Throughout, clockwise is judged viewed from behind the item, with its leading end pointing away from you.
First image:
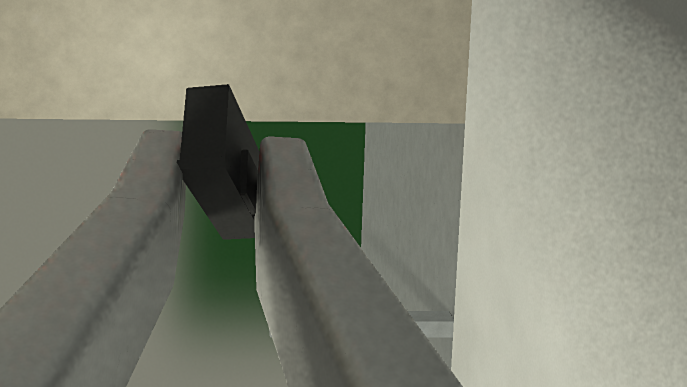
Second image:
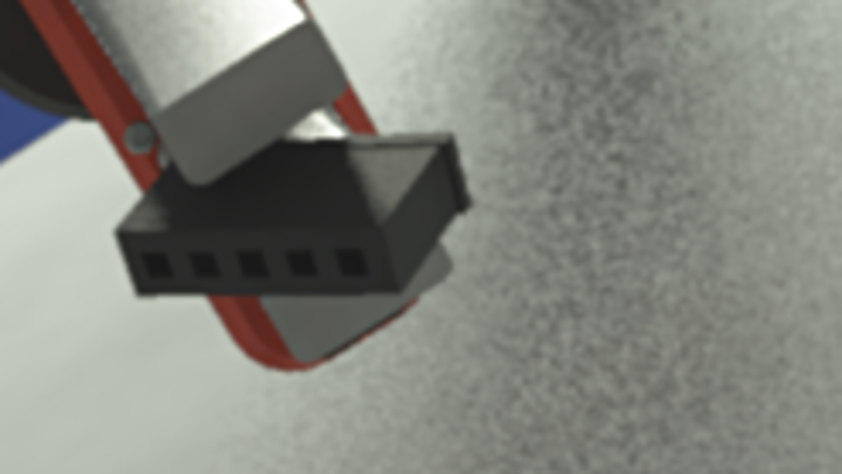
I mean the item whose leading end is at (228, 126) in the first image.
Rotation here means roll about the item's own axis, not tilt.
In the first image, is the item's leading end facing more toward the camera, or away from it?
Away

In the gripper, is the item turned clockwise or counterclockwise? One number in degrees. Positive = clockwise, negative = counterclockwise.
-16

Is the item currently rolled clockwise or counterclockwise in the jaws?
Counterclockwise
